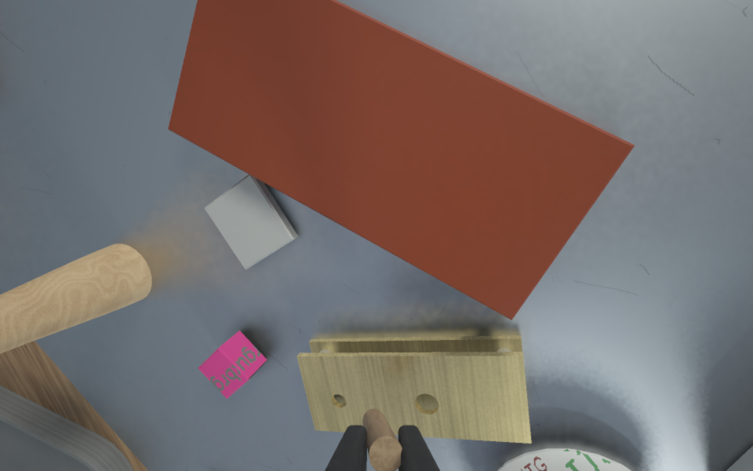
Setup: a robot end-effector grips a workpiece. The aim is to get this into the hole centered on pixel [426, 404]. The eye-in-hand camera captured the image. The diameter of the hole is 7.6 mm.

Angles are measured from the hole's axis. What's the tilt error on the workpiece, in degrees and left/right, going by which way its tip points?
9° left

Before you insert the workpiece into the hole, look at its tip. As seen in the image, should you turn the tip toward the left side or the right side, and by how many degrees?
The right side, 9 degrees

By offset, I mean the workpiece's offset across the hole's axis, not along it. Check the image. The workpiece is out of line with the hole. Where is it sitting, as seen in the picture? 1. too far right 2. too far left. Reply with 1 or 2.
2

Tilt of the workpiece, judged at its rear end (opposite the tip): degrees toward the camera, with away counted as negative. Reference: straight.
37°
